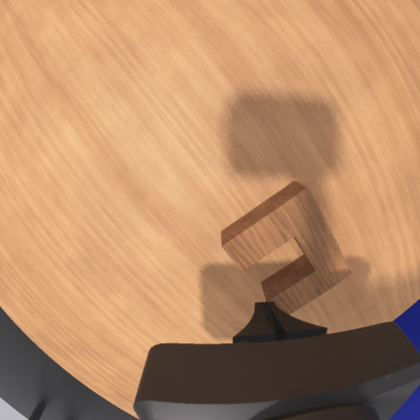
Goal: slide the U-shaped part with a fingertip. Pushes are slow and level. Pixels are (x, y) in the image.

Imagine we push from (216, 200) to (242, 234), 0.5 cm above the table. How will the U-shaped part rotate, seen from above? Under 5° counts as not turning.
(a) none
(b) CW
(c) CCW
c
